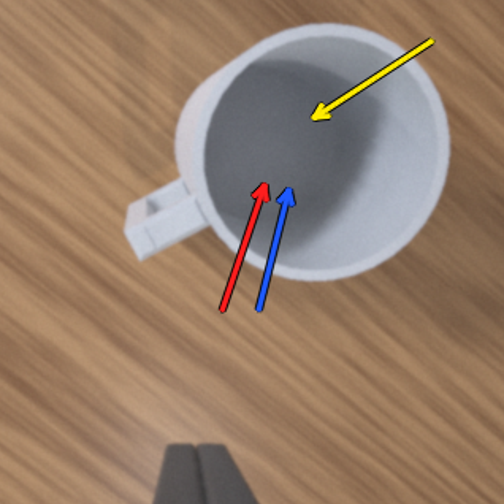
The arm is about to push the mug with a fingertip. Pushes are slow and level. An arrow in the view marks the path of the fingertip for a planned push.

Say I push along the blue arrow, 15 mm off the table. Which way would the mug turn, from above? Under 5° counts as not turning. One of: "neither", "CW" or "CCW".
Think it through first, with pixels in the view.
The push goes from (258, 309) to (288, 190).
In the view, it goes mostly up.
The center of mass is at (264, 156). Projected to the push's height, it's at (252, 152).
The push's line passes right of the center of mass.
Pushing up, right of the center of mass, turns it counterclockwise.
Answer: CCW
